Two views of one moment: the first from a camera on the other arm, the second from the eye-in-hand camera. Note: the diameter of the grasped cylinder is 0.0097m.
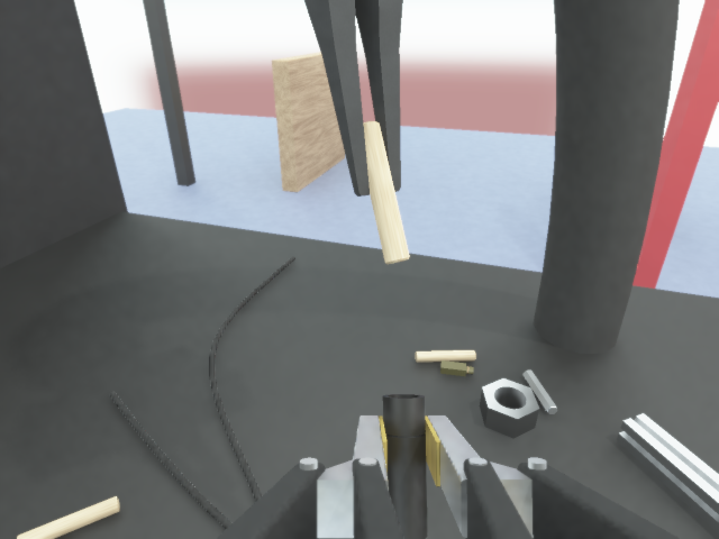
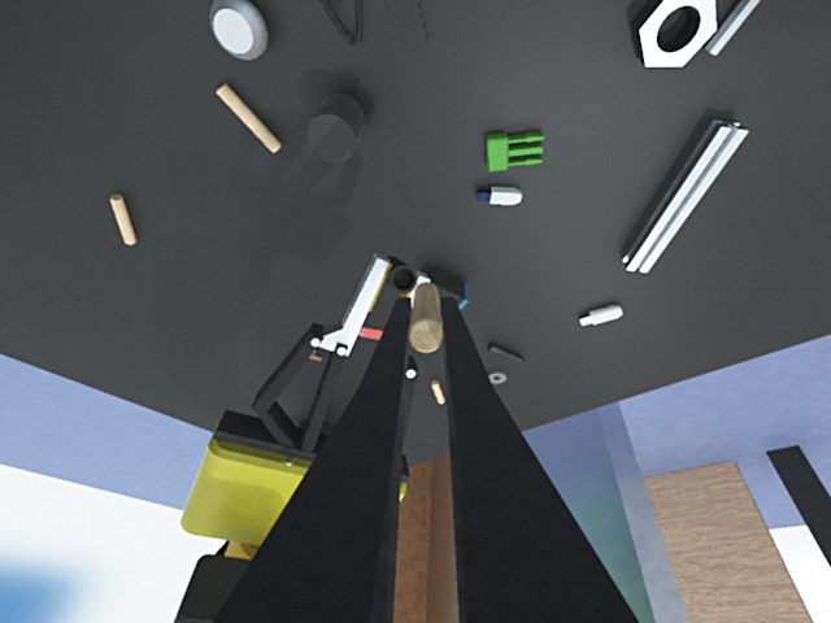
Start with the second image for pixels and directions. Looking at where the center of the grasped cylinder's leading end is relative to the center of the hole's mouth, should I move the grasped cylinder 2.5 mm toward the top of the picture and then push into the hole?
No. That move goes the wrong way. Tilt the grasped cylinder's rear end 14° to the right, pivoting on its leading end. Move the grasped cylinder 2.5 mm toward the bottom of the picture. Then push it straight in.
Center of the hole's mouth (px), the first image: (403,396)
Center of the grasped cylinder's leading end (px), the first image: (397,261)
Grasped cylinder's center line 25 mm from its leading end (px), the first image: (383,198)
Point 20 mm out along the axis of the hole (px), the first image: (402,340)
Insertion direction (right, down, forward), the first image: [0.00, 0.99, -0.16]
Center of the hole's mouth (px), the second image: (403,279)
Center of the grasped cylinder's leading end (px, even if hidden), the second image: (426,293)
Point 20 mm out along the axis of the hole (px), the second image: (411,286)
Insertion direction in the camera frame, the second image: [-0.24, -0.22, 0.94]
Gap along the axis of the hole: 49.9 mm
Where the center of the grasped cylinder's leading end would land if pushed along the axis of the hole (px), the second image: (403,274)
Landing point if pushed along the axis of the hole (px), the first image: (399,395)
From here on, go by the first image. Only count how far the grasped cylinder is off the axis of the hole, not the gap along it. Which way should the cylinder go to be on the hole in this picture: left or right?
right
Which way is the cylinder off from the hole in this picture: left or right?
left
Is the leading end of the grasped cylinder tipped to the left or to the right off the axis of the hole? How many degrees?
12° right
